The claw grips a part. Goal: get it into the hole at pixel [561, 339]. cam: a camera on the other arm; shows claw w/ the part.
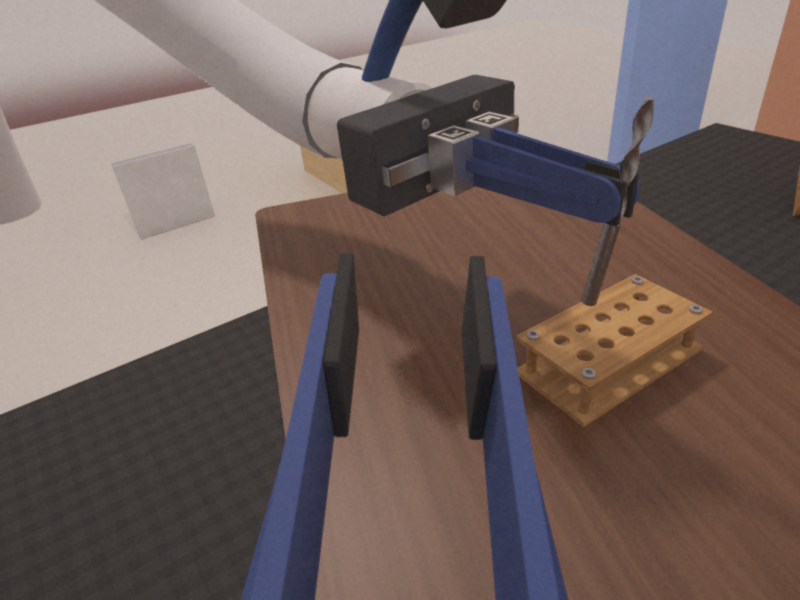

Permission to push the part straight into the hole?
Not yet. Swing the part's top 8 degrees to the left and 5 degrees nearer to the camera, pivoting on its lower end. Move the part 10 mm to the left and 5 mm further from the camera. Then push it straight in.
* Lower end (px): (588, 303)
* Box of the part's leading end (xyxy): [582, 299, 594, 306]
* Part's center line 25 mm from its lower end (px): (603, 251)
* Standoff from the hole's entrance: 26 mm
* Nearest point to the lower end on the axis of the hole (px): (566, 294)
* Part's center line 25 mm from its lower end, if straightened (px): (595, 253)
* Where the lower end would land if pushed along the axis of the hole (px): (582, 348)
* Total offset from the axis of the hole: 11 mm
